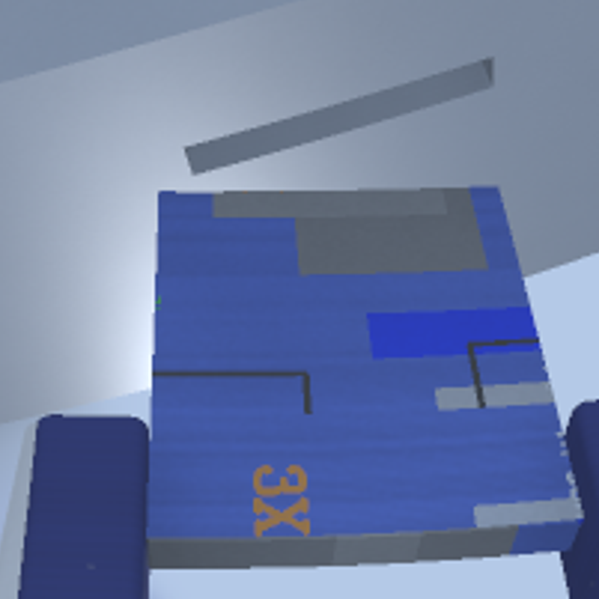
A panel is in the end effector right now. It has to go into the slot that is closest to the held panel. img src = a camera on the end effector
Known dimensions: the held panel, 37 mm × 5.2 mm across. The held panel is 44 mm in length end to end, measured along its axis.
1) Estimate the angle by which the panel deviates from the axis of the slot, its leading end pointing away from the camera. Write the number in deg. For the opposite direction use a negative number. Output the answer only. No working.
16

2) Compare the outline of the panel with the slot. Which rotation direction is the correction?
Counterclockwise

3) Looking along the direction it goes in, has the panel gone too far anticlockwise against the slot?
No

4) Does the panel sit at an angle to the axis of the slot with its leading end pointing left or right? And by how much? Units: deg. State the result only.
right, 8°

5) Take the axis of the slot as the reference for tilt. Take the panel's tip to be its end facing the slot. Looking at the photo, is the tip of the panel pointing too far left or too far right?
It's pointing too far right.

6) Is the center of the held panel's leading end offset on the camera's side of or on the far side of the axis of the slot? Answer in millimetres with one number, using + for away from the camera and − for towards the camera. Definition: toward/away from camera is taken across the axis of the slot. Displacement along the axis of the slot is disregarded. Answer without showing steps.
-3.9

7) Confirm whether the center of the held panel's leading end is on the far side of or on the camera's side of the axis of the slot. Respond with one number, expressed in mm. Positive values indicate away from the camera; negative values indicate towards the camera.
-3.9

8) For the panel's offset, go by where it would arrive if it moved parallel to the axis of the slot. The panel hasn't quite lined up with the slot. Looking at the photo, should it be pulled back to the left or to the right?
It should be pulled back to the right.

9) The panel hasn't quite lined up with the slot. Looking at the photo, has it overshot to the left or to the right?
It has overshot to the left.

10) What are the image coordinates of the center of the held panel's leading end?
(329, 206)

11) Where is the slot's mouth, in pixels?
(343, 117)

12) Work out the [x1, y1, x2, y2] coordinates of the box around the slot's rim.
[183, 56, 493, 175]

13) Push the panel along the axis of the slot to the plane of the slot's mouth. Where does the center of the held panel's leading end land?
(297, 113)

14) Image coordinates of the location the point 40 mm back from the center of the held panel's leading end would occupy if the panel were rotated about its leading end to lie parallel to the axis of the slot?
(442, 544)
